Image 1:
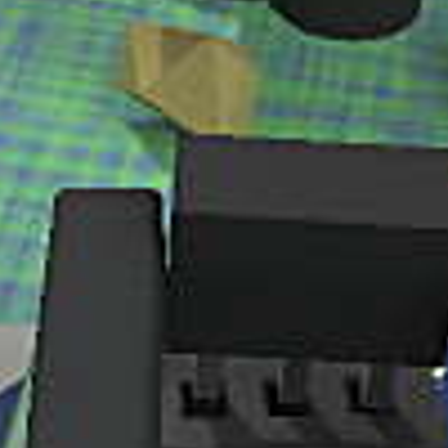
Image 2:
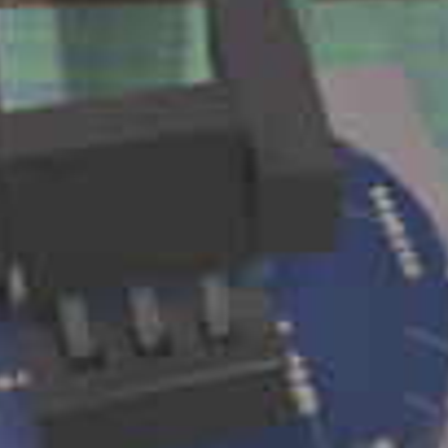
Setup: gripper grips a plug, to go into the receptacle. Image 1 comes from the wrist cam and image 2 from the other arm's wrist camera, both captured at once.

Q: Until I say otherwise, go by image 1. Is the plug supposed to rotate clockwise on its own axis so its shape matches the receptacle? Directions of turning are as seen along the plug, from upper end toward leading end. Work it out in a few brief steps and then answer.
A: Across its leading end, its midline runs from (193, 387) to (385, 398)
Matched to the receptacle, that would run from (193, 394) to (384, 391)
So it's rolled about 5° clockwise
=> No
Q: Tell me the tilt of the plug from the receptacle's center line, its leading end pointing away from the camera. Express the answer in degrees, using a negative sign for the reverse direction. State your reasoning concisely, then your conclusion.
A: If it were straight, the plug would be seen about 43° from end-on
It's seen about 35° from end-on
Its upper end leans 43 - 35 = 8° nearer to the camera, so its leading end points further from the camera
=> 8
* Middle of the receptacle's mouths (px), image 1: (287, 396)
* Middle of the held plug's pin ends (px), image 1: (289, 392)
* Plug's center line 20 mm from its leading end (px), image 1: (311, 257)
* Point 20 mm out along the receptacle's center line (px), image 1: (303, 238)
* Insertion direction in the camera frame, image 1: [-0.04, 0.87, 0.49]
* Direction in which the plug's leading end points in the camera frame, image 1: [-0.06, 0.79, 0.61]
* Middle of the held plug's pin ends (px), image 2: (150, 340)
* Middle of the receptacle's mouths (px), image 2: (152, 342)
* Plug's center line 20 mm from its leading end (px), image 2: (126, 198)
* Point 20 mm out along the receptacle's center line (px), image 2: (135, 216)
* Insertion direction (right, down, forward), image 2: [0.04, 0.65, 0.76]
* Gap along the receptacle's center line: 0.5 mm
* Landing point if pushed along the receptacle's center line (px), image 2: (150, 343)
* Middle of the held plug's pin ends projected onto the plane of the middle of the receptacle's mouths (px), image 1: (289, 396)
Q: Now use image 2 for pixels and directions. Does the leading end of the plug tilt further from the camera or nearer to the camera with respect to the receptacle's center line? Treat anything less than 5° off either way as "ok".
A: Nearer
